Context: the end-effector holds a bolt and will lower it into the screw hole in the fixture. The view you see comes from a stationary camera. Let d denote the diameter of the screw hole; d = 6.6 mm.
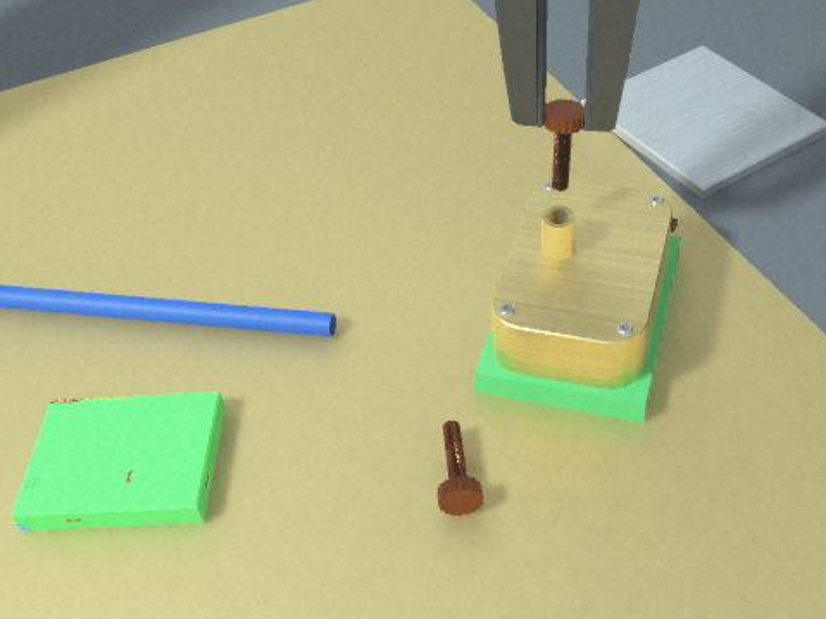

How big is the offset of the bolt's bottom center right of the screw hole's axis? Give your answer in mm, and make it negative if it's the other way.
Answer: 0

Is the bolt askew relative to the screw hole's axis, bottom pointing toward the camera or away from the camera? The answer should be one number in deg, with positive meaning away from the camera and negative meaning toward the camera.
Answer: -5

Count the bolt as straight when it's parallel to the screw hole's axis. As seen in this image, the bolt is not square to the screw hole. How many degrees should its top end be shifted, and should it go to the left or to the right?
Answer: 3 degrees, to the left

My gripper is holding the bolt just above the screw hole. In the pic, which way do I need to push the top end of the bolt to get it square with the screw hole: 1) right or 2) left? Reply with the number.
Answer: 2

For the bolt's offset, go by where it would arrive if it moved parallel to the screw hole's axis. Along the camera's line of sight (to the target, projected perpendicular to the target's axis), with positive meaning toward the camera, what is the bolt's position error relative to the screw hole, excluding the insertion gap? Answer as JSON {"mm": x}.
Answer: {"mm": -11}

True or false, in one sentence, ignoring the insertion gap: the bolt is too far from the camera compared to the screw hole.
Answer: True, it is too far from the camera.

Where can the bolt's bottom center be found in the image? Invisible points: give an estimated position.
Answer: x=560, y=186

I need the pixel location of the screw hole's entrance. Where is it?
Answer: x=558, y=216

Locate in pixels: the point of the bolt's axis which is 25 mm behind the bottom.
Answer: x=564, y=112

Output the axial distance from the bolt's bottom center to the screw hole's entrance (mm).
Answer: 2 mm

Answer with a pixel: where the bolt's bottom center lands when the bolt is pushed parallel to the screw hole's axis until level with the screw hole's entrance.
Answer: x=560, y=192

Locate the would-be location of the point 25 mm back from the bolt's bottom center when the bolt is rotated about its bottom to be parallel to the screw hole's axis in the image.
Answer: x=560, y=116

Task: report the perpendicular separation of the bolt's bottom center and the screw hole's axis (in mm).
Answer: 11 mm
